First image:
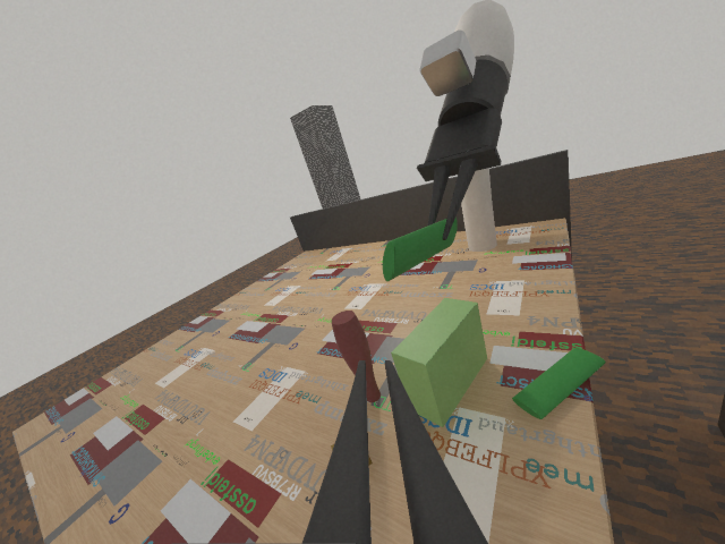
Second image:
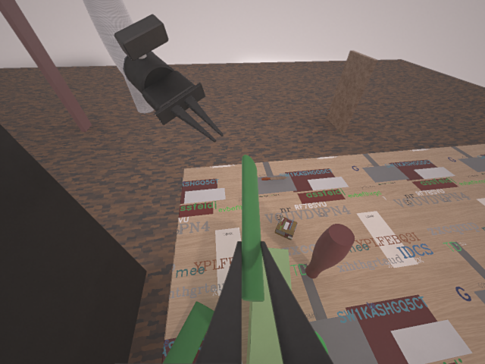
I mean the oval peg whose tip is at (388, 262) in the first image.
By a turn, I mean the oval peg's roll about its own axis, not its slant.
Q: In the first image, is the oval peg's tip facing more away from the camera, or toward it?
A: Toward

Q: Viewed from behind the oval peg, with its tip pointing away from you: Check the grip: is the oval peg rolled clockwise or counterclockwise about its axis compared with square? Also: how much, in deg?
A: 19 degrees counterclockwise
